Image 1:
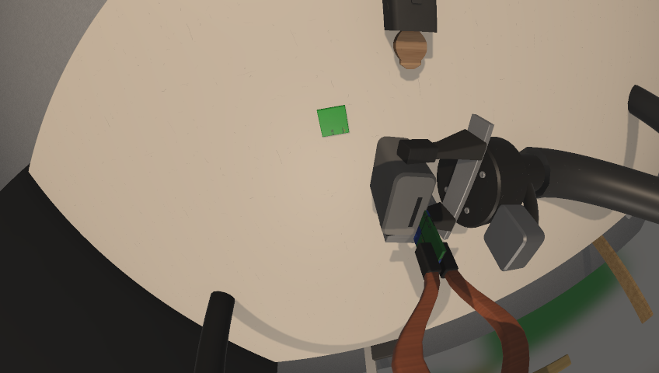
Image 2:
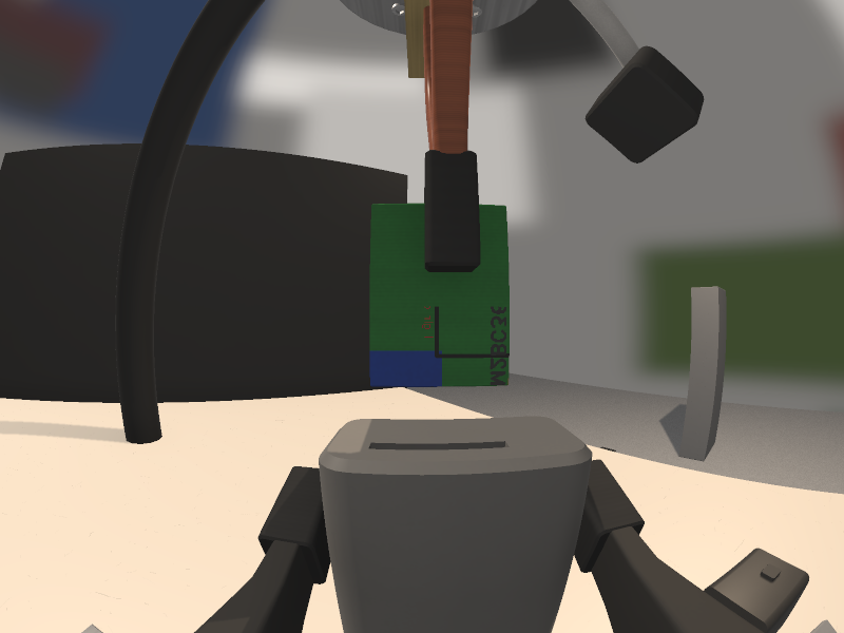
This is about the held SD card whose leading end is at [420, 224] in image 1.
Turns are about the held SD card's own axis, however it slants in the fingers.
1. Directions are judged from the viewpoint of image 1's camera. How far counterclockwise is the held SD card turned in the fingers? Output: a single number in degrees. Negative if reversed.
0
